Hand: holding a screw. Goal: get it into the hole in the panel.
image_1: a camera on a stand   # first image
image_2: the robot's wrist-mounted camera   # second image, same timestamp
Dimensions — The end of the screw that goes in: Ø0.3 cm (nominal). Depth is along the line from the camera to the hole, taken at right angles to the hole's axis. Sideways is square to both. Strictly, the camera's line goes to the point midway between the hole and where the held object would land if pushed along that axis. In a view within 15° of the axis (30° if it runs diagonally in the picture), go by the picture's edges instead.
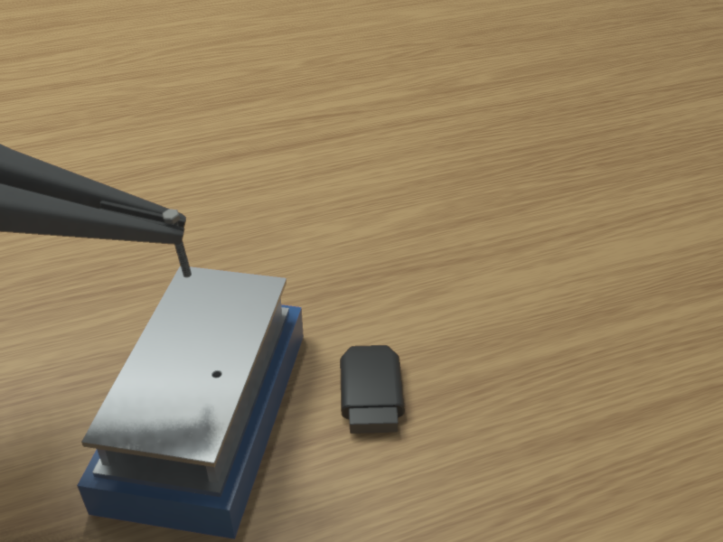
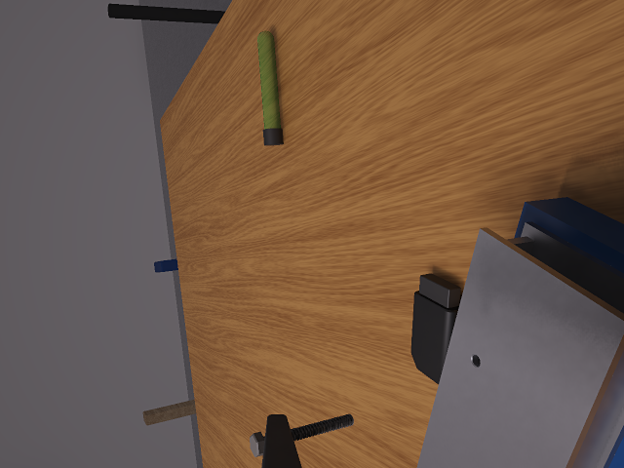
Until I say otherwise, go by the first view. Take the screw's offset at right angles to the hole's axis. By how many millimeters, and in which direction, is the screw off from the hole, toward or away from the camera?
5.0 mm away from the camera

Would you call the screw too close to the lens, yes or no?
No

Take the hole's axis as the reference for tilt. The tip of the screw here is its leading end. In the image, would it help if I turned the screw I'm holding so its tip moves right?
No

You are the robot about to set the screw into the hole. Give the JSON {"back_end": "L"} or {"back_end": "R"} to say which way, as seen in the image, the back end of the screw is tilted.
{"back_end": "L"}

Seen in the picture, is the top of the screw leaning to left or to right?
left

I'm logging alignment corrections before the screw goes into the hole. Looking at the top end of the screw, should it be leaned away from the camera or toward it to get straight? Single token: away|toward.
away

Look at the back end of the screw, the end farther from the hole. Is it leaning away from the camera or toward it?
Toward it

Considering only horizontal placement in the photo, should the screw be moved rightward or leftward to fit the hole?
It should be moved rightward.

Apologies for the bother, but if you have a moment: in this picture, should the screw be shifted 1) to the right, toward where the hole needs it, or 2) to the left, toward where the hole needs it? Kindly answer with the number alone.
1
